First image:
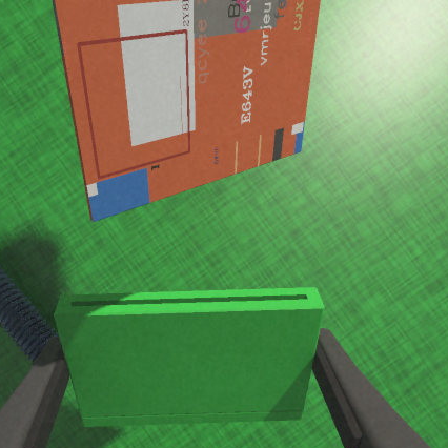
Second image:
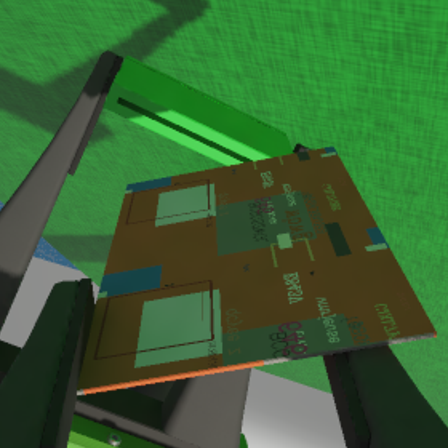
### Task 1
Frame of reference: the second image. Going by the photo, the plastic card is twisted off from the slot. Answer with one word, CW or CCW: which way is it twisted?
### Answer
CCW

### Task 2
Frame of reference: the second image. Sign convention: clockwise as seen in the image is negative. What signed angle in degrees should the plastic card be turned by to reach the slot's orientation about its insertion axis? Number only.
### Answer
-37

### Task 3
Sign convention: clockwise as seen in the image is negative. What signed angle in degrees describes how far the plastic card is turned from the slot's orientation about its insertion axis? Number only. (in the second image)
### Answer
37

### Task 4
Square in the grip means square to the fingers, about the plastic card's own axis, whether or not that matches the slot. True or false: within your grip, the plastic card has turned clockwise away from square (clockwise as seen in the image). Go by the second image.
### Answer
False

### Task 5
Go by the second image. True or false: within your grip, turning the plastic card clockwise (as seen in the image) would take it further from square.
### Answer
False

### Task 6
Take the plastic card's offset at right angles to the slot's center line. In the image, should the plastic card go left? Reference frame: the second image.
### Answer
Yes

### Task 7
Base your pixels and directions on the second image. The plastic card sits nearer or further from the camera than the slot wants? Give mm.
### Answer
Nearer, 1 mm.

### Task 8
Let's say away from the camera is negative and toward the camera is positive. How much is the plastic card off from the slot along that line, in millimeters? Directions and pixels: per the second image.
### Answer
+1 mm
